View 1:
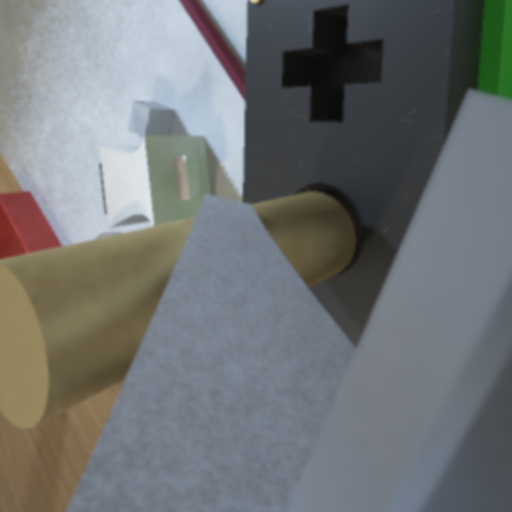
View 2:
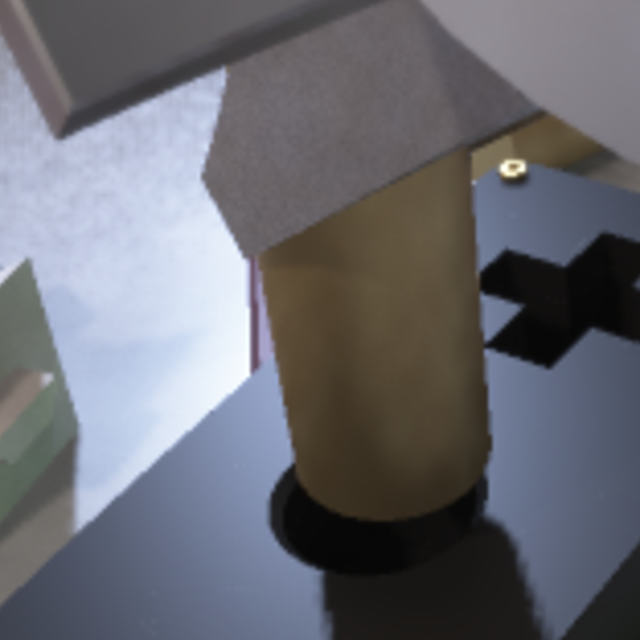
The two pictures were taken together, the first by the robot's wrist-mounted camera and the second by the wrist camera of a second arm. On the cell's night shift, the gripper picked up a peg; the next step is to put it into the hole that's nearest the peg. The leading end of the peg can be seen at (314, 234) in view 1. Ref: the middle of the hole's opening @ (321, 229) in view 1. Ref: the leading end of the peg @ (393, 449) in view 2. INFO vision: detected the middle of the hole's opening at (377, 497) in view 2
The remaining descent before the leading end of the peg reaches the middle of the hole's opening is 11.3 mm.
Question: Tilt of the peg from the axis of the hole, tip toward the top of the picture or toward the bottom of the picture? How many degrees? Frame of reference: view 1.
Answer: Up, 2 degrees
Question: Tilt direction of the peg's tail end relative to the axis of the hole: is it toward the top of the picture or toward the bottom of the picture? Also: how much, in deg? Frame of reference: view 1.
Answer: Down, 2 degrees
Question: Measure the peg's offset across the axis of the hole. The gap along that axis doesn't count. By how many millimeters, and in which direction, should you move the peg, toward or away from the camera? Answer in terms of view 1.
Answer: 4.4 mm away from the camera
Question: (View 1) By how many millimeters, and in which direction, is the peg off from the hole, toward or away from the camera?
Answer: 4.4 mm toward the camera
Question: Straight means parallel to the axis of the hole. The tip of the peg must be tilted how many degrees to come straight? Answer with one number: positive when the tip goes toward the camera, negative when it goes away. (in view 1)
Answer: +2°
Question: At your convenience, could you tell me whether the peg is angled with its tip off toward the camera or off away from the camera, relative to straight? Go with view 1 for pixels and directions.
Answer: Away
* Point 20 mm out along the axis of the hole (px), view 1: (289, 237)
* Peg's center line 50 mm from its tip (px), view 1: (223, 266)
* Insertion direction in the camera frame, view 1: [0.71, -0.07, 0.70]
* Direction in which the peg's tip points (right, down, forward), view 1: [0.67, -0.10, 0.74]
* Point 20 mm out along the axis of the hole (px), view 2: (359, 398)
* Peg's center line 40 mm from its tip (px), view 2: (365, 236)
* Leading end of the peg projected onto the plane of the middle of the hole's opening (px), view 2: (402, 503)
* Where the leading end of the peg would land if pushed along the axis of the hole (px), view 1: (331, 230)
